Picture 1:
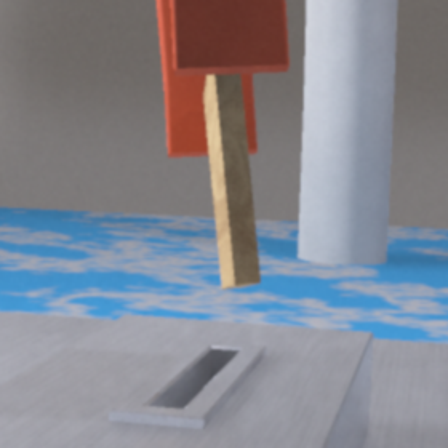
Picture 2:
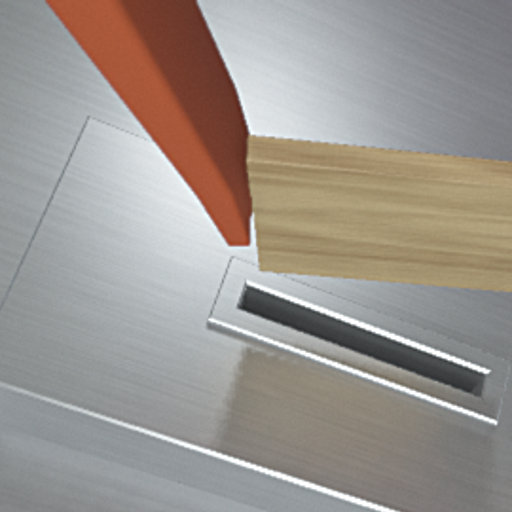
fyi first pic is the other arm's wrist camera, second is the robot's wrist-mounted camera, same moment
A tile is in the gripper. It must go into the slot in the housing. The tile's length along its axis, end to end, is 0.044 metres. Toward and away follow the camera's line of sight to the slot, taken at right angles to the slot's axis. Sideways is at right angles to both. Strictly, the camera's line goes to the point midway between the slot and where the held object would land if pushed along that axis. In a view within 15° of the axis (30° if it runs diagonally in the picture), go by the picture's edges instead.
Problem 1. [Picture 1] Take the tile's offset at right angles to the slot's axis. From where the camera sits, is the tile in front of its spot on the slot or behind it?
in front

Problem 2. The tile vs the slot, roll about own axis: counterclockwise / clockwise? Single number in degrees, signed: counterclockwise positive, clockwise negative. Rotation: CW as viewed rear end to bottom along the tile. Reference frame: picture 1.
14

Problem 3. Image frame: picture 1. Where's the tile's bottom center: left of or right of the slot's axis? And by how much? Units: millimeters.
right, 8 mm

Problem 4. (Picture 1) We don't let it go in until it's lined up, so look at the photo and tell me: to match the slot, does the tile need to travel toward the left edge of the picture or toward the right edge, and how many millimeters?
Toward the left edge, 8 mm

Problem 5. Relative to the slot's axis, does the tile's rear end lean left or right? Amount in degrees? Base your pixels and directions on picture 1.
left, 8 degrees

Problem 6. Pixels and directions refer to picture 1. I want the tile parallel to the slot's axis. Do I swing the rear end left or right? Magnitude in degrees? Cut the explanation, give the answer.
right, 8 degrees

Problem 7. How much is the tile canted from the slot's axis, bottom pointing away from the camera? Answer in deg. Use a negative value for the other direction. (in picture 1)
-9

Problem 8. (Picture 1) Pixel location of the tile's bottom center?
(239, 286)

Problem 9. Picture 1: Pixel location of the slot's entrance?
(198, 373)

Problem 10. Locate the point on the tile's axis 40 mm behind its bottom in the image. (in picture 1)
(220, 91)

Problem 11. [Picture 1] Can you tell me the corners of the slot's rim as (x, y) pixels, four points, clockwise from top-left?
(146, 405), (212, 346), (240, 348), (181, 408)

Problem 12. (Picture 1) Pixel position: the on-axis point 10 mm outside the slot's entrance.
(200, 324)

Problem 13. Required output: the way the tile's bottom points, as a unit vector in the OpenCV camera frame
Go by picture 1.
[0.10, 0.99, -0.08]

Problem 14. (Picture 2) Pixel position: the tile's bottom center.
(394, 272)

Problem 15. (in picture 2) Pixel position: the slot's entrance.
(367, 341)

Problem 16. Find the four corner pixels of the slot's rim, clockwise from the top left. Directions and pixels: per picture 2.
(247, 282), (487, 372), (481, 396), (238, 307)

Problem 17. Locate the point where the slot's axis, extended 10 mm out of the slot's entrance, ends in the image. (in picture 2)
(377, 320)

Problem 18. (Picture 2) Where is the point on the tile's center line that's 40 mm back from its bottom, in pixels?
(415, 176)

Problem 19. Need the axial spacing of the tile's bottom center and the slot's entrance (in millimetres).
18 mm

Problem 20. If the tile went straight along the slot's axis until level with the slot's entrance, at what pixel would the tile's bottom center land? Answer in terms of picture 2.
(374, 312)

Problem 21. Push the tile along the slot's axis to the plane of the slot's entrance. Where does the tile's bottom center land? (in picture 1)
(235, 375)

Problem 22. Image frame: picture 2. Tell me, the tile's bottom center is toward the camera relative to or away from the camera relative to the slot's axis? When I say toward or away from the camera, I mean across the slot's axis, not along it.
away

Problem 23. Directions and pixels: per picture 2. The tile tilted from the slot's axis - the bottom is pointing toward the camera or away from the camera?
away

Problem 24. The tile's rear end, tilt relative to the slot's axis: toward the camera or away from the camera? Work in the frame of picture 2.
toward
